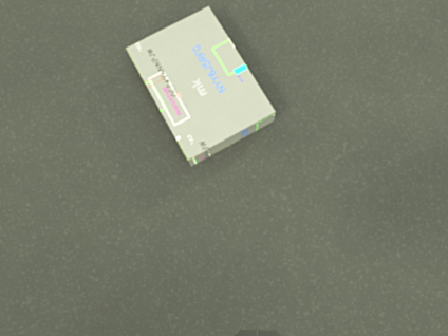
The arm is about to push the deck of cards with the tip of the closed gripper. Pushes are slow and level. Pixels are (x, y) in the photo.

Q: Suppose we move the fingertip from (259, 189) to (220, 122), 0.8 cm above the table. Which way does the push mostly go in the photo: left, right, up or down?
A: up

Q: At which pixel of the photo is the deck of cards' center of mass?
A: (200, 84)

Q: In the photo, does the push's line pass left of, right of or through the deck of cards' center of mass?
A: Through it

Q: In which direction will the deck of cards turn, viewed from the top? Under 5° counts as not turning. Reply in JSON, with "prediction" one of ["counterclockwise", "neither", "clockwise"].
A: {"prediction": "neither"}
